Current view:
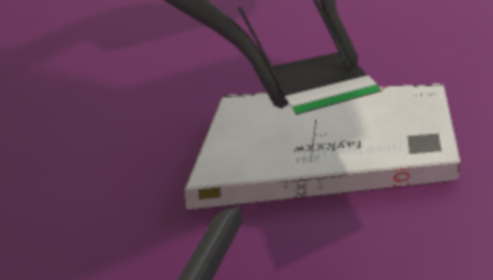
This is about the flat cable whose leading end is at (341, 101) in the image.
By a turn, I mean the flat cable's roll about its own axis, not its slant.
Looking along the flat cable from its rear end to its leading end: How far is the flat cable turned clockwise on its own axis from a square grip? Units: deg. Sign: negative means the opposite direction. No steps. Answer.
-22
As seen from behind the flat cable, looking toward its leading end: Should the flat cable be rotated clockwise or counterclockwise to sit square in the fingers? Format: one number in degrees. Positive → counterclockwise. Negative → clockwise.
-22
